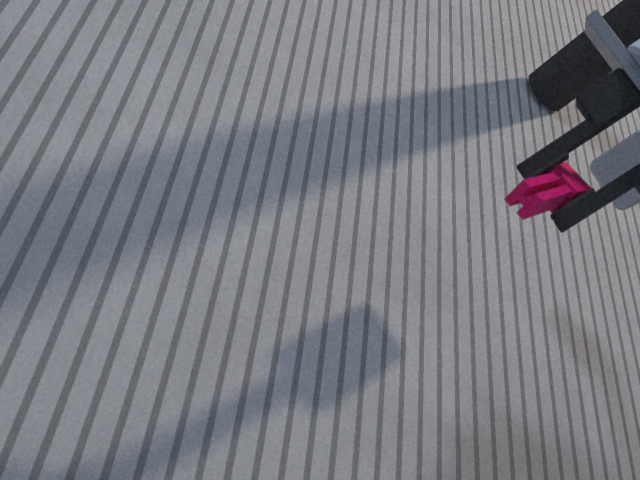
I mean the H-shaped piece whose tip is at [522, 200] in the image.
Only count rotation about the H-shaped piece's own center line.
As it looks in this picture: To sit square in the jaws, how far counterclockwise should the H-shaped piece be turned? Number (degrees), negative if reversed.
-8
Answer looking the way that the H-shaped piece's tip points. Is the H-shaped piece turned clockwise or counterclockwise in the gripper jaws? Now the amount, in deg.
Clockwise, 8°
